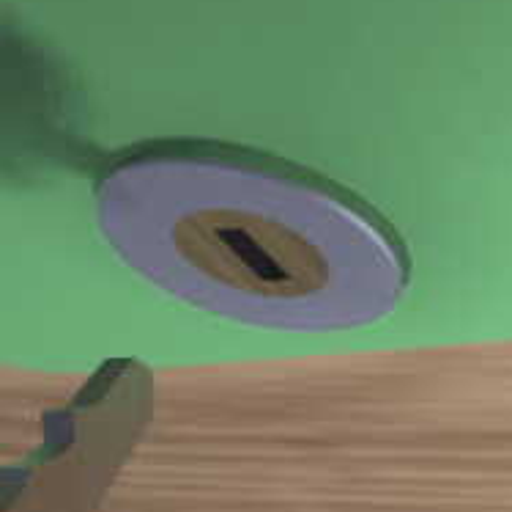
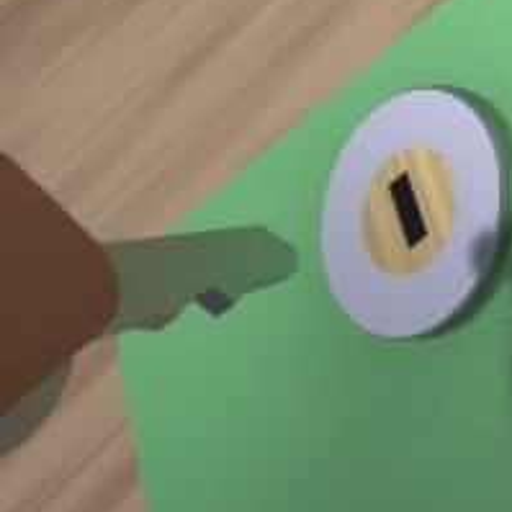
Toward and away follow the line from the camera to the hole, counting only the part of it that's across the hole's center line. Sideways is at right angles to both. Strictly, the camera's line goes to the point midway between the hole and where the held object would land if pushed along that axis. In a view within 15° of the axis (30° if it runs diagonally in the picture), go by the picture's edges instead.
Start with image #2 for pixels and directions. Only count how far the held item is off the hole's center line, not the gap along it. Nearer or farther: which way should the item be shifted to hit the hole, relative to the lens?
Farther

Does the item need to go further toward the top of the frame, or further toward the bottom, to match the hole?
Further toward the top

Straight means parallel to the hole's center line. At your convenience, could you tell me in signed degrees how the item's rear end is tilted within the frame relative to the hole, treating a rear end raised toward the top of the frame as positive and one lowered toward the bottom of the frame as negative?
+2°

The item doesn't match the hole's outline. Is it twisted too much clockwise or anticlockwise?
clockwise
